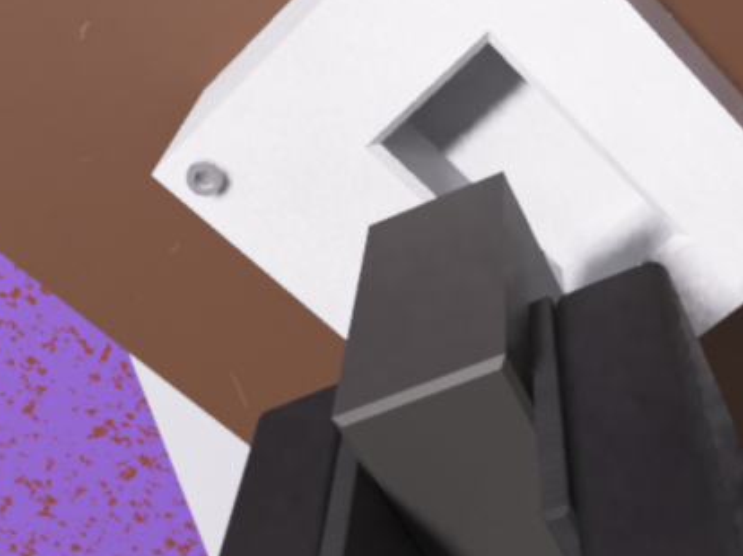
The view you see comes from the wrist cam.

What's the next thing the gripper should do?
Tilt the held piece's tail end 2.6 degrees toward the camera, pivoting on its leading end. Roll it 19.4 degrees counterclockwise, as seen from its tail end. Shift the held piece 5 mm right. Then guide it straight in.
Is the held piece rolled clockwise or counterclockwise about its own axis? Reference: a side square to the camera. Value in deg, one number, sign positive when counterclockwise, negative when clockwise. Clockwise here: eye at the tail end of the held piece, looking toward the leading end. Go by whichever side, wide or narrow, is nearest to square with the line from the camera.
23.9
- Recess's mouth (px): (531, 193)
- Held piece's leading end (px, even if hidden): (499, 317)
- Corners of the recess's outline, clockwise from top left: (378, 147), (488, 44), (677, 237), (568, 325)
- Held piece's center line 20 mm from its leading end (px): (500, 420)
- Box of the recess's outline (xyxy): [378, 44, 677, 325]
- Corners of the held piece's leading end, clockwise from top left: (378, 225), (499, 175), (611, 401), (500, 441)
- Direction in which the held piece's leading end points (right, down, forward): [0.01, -0.52, 0.85]
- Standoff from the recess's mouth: 36 mm
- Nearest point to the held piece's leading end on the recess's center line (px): (540, 316)
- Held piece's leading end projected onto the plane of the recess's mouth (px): (497, 194)
